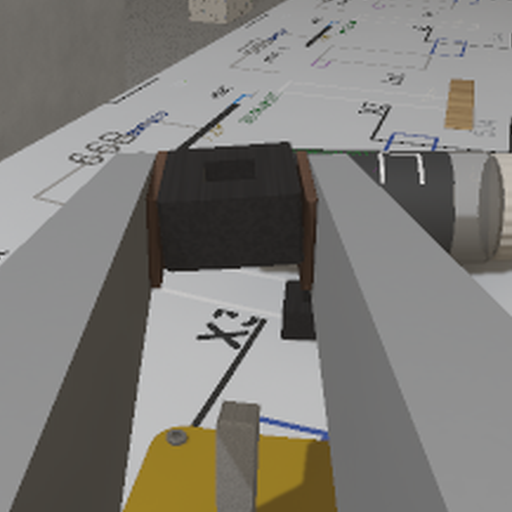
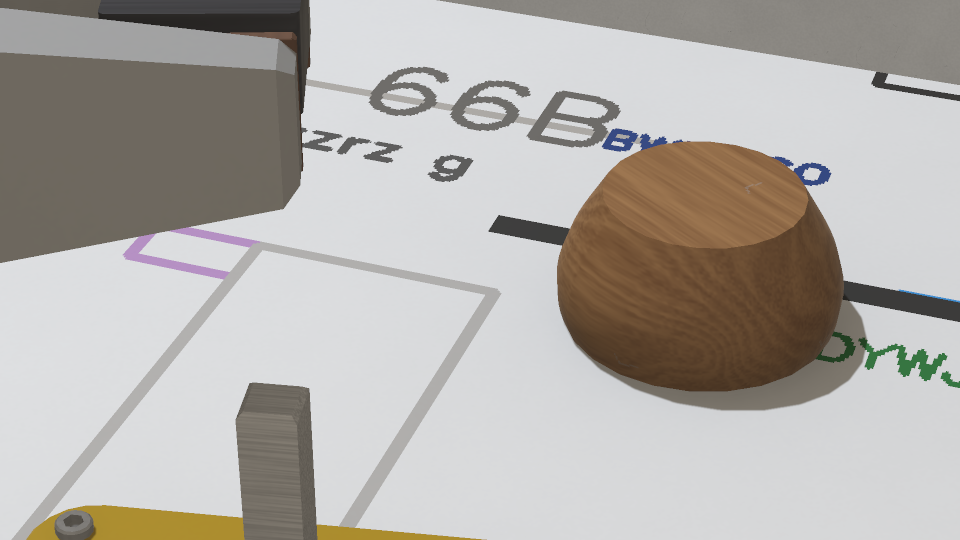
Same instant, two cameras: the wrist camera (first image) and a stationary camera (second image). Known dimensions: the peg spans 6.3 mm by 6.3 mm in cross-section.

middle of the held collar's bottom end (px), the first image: (234, 237)
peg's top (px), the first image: (238, 411)
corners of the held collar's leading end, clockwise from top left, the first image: (175, 212), (294, 204), (304, 264), (164, 273)
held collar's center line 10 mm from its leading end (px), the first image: (229, 171)
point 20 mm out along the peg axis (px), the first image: (240, 317)
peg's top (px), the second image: (272, 398)
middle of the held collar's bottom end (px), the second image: (211, 79)
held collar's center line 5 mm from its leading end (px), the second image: (208, 29)
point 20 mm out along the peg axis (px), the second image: (261, 233)
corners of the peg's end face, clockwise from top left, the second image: (253, 382), (301, 386), (291, 415), (242, 411)
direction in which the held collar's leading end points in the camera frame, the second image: [-0.01, 0.88, 0.48]
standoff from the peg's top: 36.5 mm
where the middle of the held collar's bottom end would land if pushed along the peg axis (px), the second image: (235, 393)
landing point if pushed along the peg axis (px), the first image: (232, 427)
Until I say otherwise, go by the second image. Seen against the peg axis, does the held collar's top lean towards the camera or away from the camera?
away
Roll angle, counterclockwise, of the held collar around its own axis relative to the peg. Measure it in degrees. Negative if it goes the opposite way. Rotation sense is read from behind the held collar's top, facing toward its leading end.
10
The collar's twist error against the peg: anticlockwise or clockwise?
The twist error is anticlockwise.
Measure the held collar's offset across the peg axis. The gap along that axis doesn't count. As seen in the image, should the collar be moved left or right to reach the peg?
Right
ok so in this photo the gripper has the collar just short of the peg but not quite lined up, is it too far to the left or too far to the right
too far to the left
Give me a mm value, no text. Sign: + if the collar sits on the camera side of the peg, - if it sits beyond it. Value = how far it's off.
-1.3
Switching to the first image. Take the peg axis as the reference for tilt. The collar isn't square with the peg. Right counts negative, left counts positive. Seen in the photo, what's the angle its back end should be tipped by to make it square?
-5°
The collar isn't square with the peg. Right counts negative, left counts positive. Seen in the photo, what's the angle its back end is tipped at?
5°
